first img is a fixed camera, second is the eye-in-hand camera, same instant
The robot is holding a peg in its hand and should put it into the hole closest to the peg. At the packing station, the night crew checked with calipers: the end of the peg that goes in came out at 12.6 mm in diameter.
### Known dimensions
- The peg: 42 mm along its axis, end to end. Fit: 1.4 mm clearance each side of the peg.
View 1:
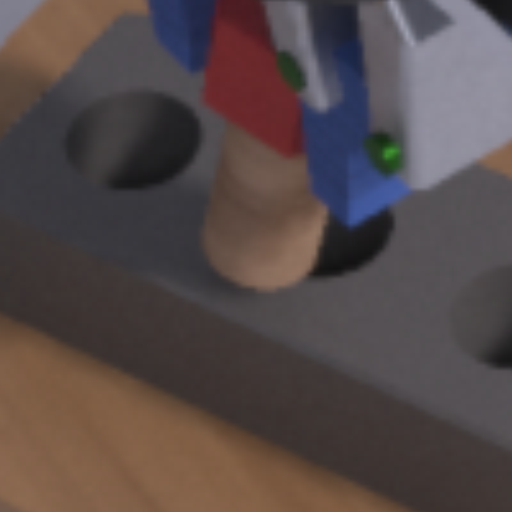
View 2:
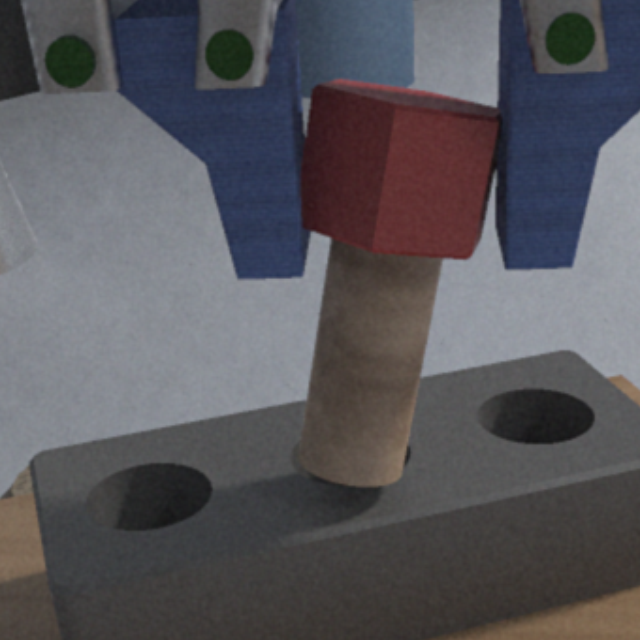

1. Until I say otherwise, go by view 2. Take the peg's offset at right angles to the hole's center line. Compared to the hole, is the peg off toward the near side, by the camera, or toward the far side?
Toward the near side, 8.4 mm.
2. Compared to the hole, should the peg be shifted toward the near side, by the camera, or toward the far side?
Toward the far side, 8.4 mm.
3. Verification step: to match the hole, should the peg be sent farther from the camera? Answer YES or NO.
YES
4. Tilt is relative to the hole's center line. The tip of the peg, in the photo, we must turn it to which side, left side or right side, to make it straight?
right
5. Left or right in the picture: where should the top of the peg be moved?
Left
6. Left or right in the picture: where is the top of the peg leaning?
Right
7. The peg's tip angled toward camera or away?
toward
